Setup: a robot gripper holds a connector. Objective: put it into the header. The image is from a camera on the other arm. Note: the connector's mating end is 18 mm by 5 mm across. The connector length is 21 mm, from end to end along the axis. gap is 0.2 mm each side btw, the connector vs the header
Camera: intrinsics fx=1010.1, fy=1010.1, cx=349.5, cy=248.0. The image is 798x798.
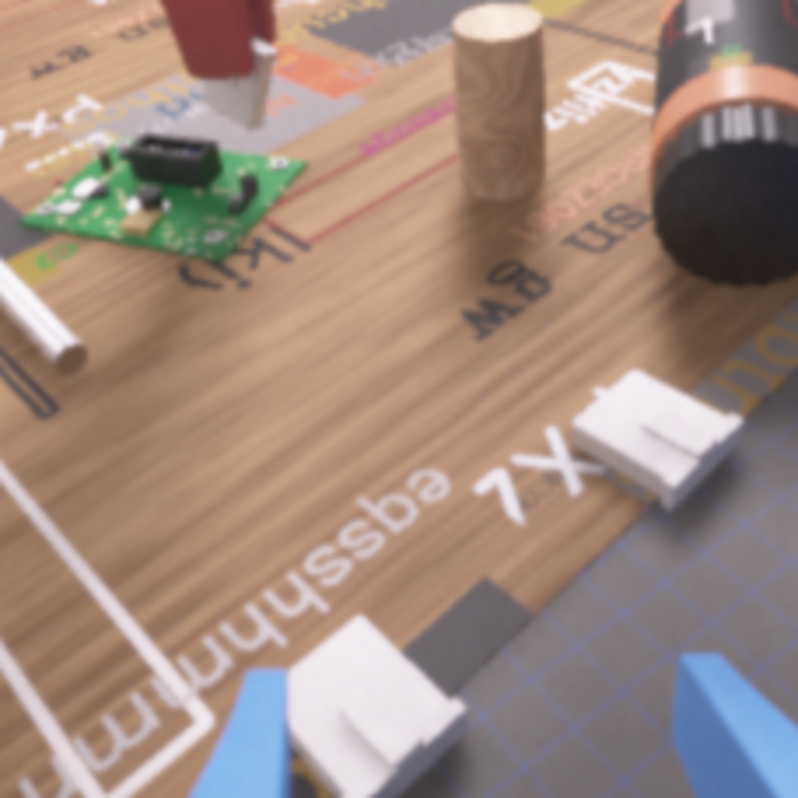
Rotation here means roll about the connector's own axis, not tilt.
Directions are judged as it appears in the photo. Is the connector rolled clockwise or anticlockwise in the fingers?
clockwise
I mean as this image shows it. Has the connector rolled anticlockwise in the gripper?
no
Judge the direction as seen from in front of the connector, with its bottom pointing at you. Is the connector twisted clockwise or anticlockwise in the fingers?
anticlockwise
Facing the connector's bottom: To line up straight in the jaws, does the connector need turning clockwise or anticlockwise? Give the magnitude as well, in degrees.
28° clockwise
